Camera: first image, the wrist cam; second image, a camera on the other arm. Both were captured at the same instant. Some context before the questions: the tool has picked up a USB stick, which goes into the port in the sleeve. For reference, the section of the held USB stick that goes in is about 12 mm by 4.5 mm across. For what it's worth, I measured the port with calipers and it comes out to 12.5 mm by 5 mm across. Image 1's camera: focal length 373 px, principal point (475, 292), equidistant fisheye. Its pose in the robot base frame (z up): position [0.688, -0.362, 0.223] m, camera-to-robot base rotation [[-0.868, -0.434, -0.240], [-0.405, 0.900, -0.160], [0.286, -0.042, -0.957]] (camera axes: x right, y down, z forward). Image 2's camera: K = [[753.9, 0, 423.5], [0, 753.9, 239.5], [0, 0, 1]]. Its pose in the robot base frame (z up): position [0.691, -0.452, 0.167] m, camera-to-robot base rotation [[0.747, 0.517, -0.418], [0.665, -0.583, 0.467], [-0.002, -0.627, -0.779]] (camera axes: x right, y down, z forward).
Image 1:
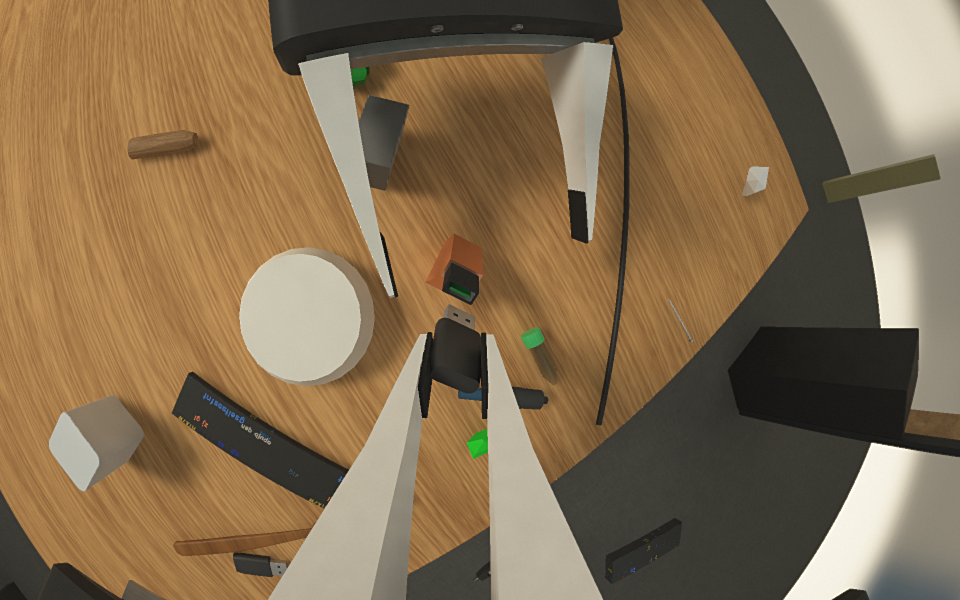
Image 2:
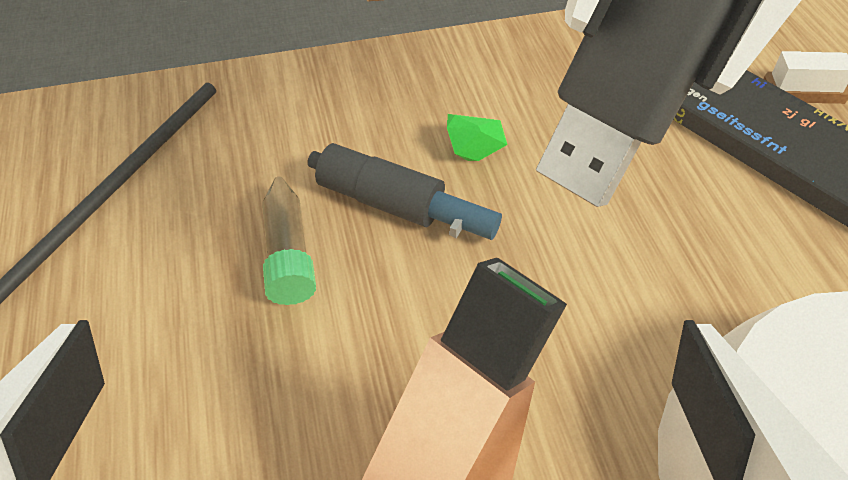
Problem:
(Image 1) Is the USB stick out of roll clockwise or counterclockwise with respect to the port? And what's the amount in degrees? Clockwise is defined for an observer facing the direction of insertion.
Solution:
0°
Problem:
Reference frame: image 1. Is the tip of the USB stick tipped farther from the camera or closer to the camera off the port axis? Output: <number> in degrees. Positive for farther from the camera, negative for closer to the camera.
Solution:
0
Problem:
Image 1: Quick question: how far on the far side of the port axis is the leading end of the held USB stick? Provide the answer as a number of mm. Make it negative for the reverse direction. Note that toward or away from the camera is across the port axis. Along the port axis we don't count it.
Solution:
0.0
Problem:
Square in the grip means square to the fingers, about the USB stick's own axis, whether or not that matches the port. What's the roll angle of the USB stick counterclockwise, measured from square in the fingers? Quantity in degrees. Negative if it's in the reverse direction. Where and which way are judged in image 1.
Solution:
-30
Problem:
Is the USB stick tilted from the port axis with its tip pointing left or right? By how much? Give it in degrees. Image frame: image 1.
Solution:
0°
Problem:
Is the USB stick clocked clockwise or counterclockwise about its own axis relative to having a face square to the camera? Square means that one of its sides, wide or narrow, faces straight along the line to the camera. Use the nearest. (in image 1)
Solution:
Clockwise
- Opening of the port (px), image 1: (460, 291)
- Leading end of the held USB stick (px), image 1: (459, 314)
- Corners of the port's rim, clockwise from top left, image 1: (450, 281), (475, 293), (470, 302), (445, 289)
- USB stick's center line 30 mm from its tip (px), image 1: (456, 362)
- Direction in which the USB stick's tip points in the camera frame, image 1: [0.00, -0.48, 0.87]
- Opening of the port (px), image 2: (522, 283)
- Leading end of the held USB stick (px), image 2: (570, 188)
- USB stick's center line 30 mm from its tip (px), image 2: (664, 7)
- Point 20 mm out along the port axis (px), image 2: (576, 179)
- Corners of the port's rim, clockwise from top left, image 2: (486, 266), (499, 262), (558, 301), (546, 307)
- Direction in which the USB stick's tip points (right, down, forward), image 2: [-0.38, 0.85, 0.37]
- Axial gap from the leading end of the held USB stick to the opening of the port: 18.3 mm
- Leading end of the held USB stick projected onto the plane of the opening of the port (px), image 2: (521, 283)
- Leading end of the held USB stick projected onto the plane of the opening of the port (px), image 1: (460, 291)
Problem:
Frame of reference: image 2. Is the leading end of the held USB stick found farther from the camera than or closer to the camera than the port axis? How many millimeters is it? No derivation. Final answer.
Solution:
0.0 mm
